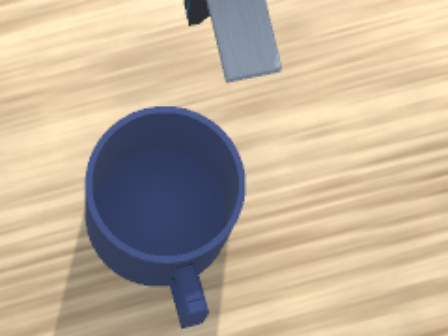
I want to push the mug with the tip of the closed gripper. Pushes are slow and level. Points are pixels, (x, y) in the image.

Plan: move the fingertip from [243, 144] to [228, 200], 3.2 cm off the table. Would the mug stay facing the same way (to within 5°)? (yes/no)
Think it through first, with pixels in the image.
In the image, it goes mostly down.
The center of mass is at [163, 212].
The push's line passes right of the center of mass.
Pushing down, right of the center of mass, turns it clockwise.
Answer: no
